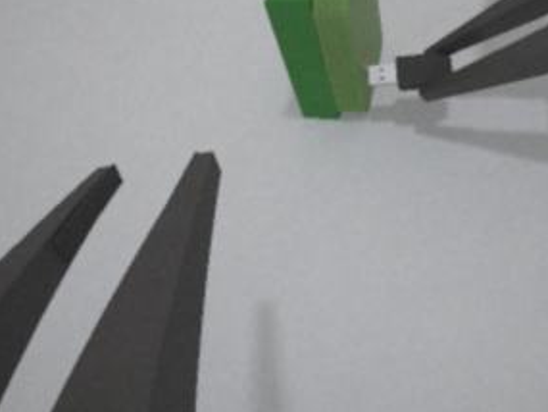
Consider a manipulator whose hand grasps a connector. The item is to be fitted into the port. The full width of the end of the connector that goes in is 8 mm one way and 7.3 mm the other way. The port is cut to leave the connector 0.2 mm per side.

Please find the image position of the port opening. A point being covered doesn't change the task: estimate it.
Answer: [365, 58]

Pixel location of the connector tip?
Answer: [369, 77]

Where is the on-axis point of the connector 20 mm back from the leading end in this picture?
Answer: [415, 72]

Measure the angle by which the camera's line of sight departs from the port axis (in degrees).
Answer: 78

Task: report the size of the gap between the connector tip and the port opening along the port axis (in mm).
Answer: 3

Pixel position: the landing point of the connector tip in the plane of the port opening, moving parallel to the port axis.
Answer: [362, 76]

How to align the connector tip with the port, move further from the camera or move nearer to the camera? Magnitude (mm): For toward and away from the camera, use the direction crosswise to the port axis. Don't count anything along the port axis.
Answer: Hard to tell from this view: probably between 6 mm nearer and 12 mm further. A closer look or another angle would help.

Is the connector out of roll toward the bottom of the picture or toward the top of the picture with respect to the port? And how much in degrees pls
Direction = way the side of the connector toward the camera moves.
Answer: Can't tell exactly from this view: somewhere between 19 deg down and 67 deg down. A closer look or another angle would help.
